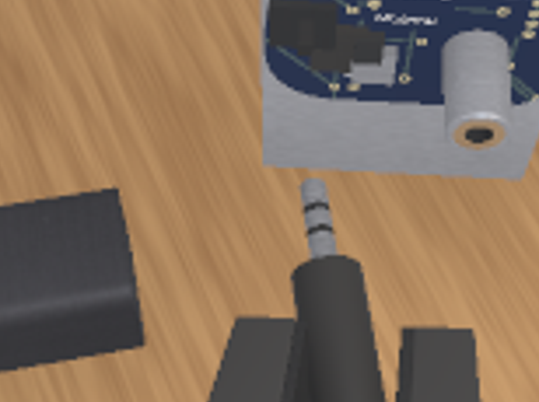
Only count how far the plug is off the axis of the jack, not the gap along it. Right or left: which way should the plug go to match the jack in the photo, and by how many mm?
Right, 22.9 mm
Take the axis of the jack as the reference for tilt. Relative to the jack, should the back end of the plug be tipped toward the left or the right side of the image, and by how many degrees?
Toward the left side, 10 degrees
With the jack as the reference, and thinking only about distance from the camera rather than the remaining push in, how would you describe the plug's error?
Closer to the camera than the target
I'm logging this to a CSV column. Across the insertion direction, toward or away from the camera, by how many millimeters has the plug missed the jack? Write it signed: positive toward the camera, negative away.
6.7
